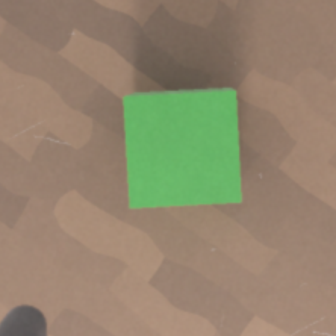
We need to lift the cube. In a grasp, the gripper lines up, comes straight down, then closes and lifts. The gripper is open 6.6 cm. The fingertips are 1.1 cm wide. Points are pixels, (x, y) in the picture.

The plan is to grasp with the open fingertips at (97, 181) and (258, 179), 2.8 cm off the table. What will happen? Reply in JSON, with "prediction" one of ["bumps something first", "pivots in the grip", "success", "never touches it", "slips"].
{"prediction": "success"}
